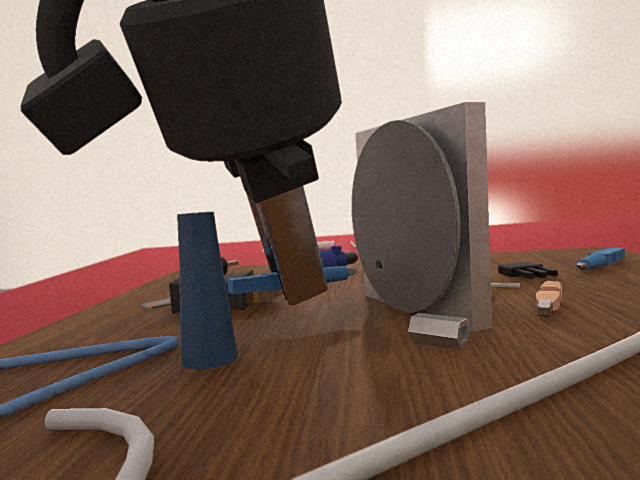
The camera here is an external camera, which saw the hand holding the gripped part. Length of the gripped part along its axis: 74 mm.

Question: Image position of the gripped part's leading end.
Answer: [354, 271]

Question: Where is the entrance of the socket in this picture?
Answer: [378, 266]

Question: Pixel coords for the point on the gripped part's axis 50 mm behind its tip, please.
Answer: [273, 281]

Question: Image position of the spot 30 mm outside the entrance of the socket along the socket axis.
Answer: [333, 272]

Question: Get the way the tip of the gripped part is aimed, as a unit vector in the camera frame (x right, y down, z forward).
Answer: [0.90, -0.08, 0.42]

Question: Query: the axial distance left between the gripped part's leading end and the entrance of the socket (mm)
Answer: 16 mm

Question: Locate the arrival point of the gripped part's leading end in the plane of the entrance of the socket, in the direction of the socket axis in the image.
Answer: [379, 268]

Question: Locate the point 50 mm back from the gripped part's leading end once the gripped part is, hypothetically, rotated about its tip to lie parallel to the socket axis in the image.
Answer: [272, 283]

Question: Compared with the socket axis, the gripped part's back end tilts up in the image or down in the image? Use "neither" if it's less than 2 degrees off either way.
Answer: neither

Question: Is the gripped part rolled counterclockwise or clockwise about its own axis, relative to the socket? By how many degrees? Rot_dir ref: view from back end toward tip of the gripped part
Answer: Hard to tell from this view: probably between 2 degrees clockwise and 42 degrees counterclockwise. I'd look again from closer, or from another side.

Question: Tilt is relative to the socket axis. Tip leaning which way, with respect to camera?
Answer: Away from the camera.
